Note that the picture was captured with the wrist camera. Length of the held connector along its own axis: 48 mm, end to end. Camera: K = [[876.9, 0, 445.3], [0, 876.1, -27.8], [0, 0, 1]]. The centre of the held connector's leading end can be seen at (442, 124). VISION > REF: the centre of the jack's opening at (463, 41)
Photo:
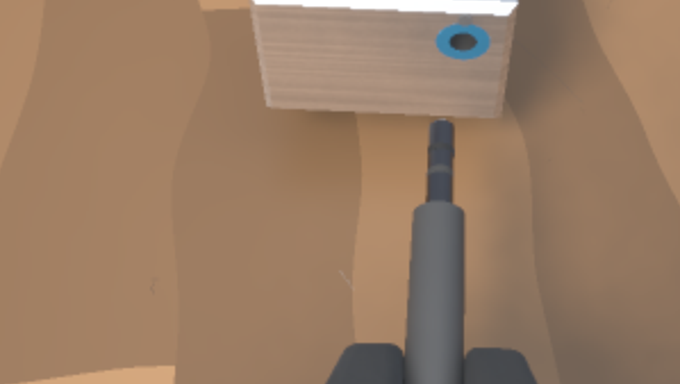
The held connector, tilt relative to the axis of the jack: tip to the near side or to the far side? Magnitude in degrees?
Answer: Far side, 1.5°
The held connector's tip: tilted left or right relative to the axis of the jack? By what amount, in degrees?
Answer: 0.0°
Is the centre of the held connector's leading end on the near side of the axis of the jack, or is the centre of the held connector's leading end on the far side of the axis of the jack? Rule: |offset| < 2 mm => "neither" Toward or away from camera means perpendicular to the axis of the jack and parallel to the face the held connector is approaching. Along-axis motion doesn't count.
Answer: Far side
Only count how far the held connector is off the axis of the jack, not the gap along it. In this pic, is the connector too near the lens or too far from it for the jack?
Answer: Too far
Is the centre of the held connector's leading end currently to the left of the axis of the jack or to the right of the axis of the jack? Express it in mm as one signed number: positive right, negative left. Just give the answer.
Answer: -2.7
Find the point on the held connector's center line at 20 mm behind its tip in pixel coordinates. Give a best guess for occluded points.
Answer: (437, 260)
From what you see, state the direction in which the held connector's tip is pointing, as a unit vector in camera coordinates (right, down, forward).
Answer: [0.02, -0.68, 0.73]
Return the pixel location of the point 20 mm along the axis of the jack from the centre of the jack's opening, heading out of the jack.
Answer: (461, 162)
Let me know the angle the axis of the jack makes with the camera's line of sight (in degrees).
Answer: 48.9°
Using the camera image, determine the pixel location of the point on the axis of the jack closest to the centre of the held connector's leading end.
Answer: (462, 105)
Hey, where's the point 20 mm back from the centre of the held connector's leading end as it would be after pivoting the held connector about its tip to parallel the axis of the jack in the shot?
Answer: (437, 262)
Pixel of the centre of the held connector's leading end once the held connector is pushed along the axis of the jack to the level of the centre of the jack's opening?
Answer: (444, 61)
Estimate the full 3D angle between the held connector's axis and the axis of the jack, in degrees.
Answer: 1.5°
